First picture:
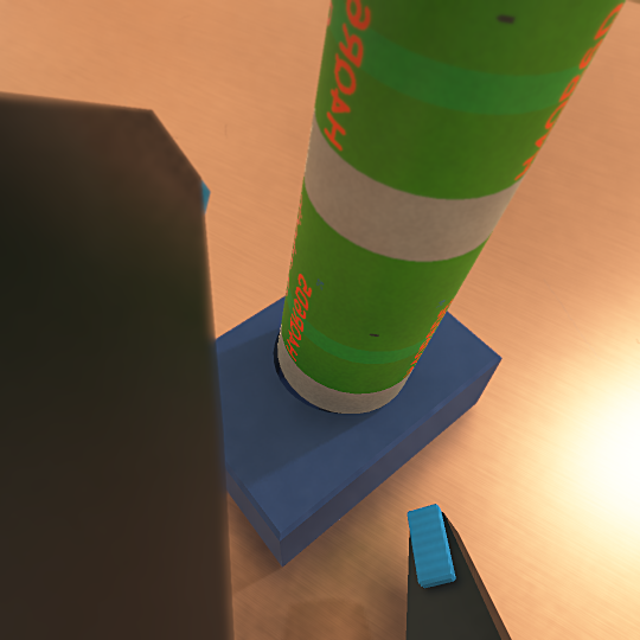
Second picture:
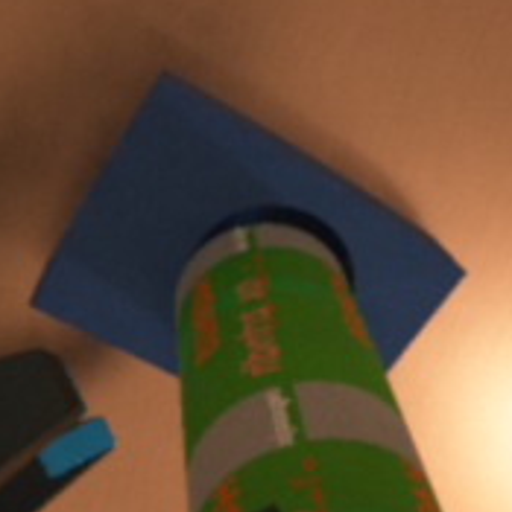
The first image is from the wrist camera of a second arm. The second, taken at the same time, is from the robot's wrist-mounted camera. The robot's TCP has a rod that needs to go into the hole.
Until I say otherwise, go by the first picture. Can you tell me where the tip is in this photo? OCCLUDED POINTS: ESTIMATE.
(342, 356)

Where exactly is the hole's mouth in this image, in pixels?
(338, 353)

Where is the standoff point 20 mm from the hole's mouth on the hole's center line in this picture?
(344, 302)

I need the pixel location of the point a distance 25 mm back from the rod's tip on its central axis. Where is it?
(365, 291)

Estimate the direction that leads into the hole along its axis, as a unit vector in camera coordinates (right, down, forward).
[-0.01, 0.58, 0.82]

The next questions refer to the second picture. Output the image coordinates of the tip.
(260, 297)

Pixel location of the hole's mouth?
(270, 286)

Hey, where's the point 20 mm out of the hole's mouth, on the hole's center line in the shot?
(282, 327)

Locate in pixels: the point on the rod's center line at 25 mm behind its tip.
(277, 369)

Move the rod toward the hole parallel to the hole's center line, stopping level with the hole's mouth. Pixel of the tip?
(259, 293)

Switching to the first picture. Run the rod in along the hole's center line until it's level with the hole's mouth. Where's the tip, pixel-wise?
(341, 361)

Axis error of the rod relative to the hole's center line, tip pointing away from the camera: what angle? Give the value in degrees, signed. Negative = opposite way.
0.2

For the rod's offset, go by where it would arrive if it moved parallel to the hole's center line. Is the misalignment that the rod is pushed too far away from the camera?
No

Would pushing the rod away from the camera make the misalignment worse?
No

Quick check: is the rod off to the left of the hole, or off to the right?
It's off to the right.
